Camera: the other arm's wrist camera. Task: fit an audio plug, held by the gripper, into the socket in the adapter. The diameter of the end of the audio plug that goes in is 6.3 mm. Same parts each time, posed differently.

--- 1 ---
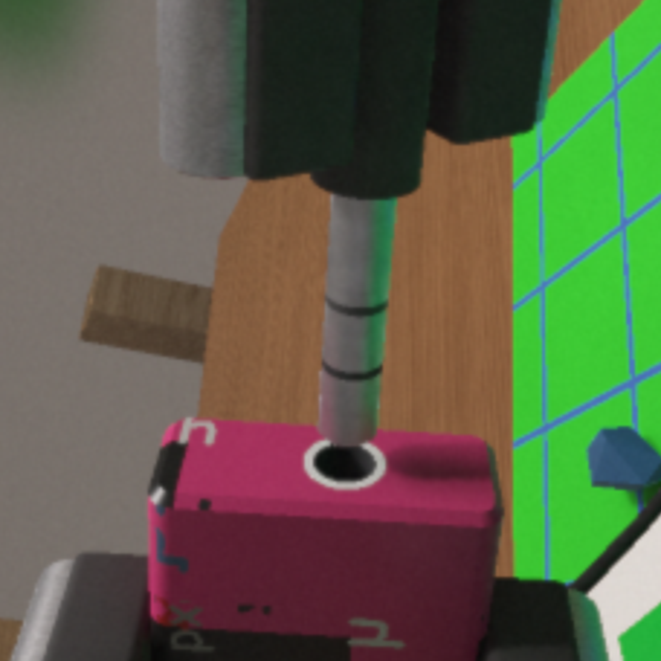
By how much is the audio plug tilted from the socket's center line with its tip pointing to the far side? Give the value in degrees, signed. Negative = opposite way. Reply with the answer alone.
0
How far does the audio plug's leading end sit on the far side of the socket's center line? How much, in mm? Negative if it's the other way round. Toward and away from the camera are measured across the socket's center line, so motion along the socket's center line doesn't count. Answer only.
0.0
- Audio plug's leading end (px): (347, 435)
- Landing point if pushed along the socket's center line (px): (345, 462)

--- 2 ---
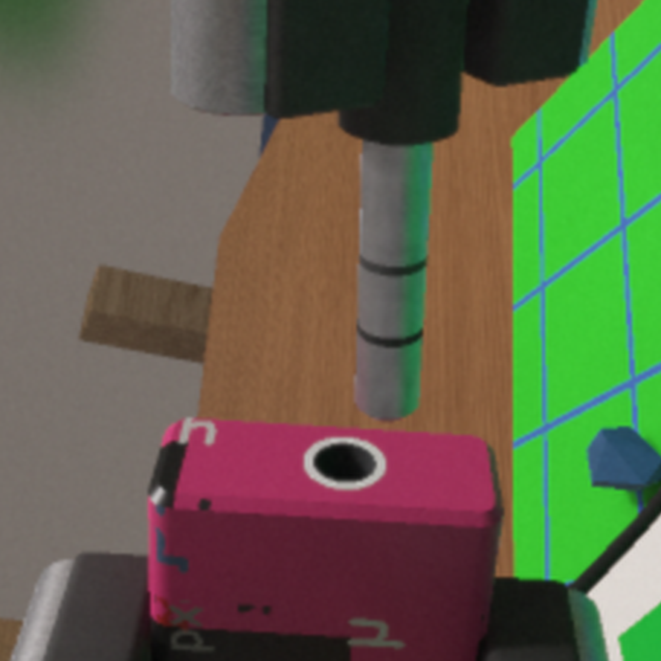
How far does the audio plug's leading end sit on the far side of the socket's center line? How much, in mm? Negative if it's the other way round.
-5.7
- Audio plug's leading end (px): (387, 408)
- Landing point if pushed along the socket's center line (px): (378, 499)

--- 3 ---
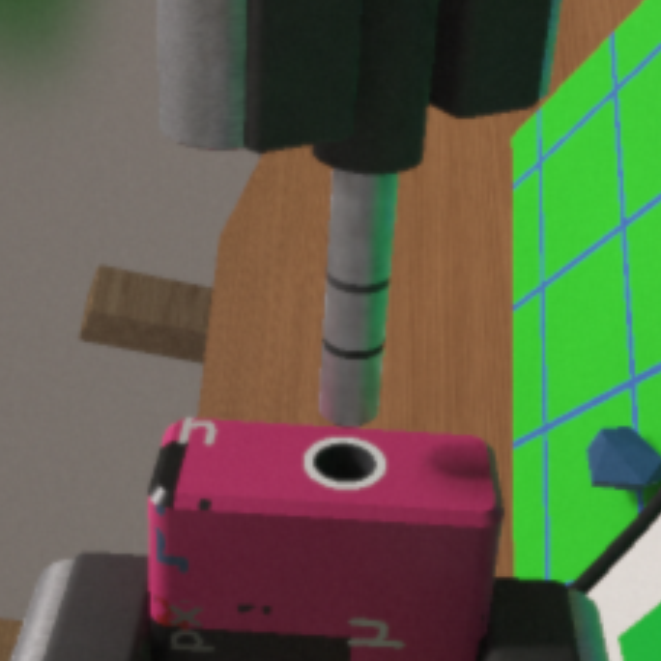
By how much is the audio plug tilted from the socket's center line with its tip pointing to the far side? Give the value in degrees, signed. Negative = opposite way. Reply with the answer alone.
0
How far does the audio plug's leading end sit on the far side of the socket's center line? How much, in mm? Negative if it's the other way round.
0.0
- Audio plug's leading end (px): (348, 415)
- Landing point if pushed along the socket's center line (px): (344, 462)

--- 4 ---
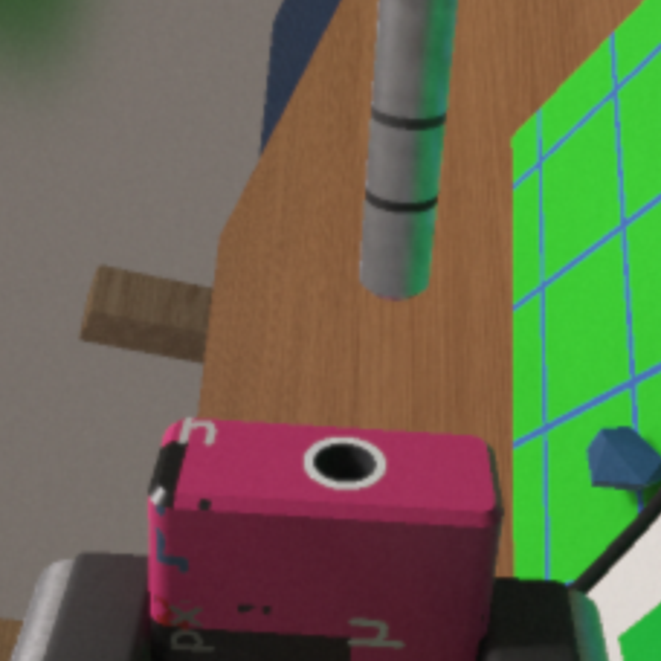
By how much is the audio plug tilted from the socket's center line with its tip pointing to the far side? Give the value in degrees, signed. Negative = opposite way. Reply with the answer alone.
0
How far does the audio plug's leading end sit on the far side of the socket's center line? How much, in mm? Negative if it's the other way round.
-9.1
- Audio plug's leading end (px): (393, 288)
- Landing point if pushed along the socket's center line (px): (372, 521)

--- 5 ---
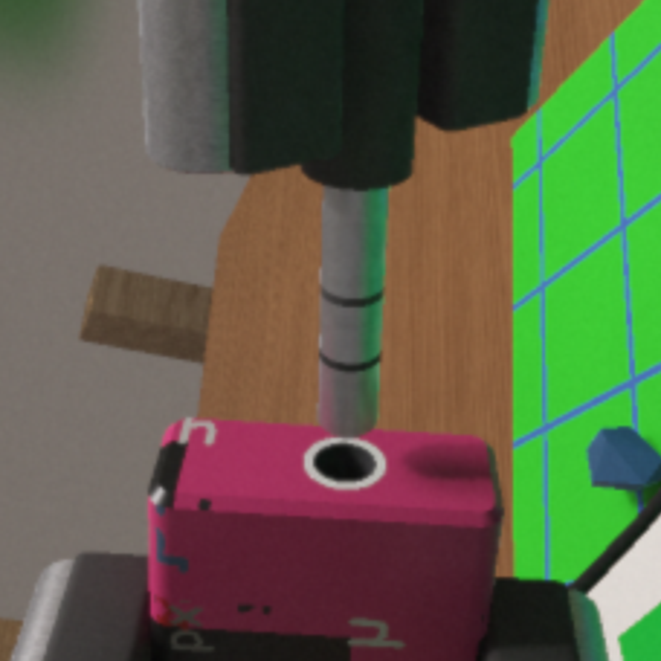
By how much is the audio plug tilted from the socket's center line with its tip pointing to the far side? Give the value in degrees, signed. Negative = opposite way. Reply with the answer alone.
1
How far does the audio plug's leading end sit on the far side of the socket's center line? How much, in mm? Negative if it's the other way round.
0.0
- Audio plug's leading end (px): (347, 426)
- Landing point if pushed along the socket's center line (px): (344, 462)

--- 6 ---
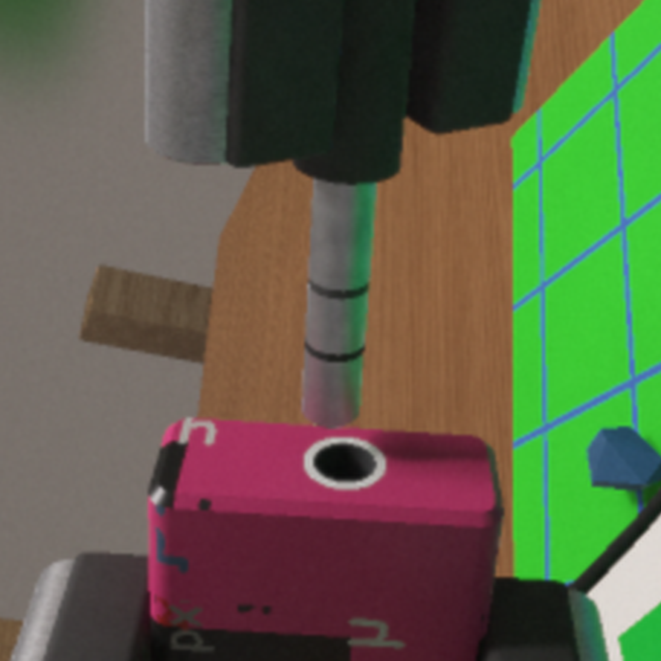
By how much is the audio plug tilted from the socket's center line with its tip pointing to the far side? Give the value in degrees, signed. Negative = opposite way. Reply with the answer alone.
0
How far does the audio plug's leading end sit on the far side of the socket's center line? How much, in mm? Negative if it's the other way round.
3.0
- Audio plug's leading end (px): (330, 416)
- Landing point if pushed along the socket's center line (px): (328, 444)

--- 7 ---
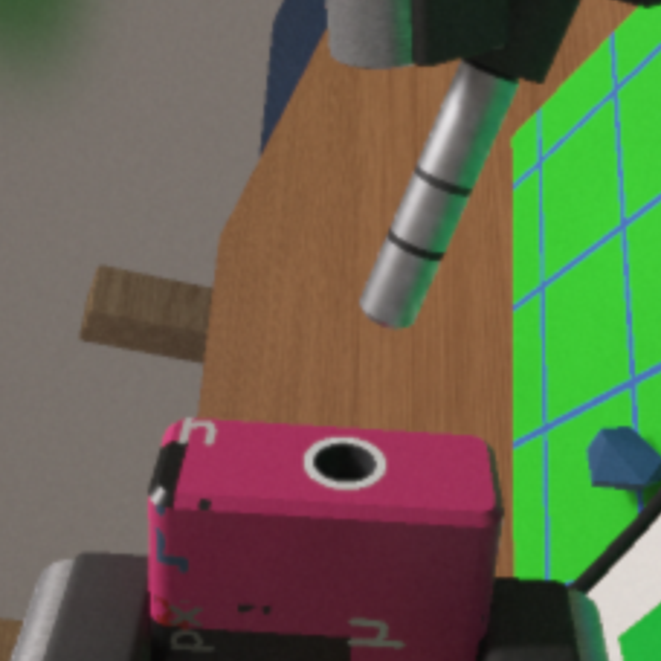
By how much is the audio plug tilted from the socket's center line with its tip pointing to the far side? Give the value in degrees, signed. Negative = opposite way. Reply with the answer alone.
-7
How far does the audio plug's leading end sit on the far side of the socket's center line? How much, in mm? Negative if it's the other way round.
6.1
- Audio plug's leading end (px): (383, 318)
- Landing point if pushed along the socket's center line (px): (374, 431)

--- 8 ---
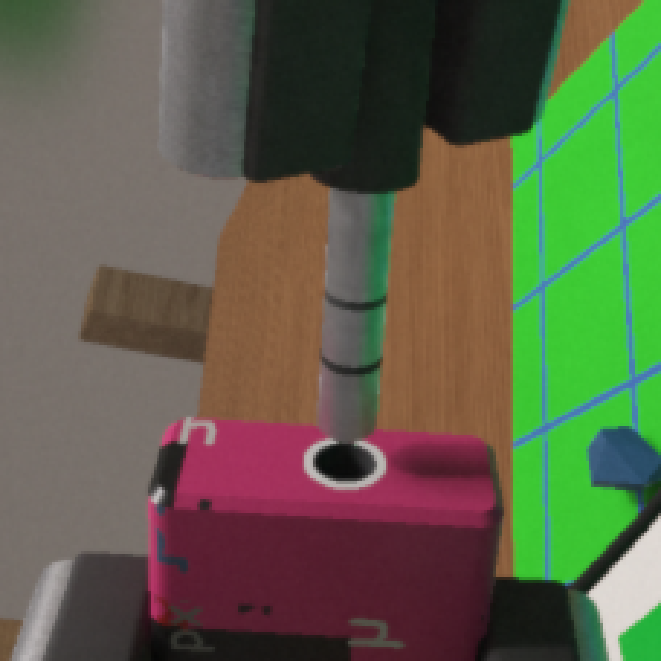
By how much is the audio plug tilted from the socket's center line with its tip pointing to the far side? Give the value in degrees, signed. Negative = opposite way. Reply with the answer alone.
0
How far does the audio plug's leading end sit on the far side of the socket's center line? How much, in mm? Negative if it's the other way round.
0.2
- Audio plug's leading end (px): (346, 430)
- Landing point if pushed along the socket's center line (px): (344, 461)
